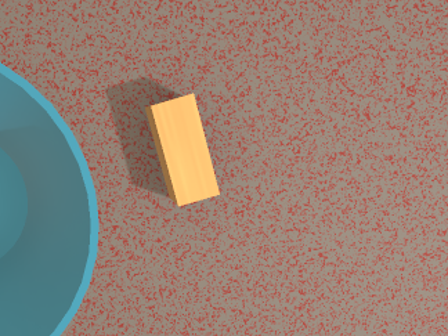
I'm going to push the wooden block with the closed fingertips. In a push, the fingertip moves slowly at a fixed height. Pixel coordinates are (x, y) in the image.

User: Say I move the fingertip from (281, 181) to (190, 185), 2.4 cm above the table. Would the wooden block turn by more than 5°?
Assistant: Yes
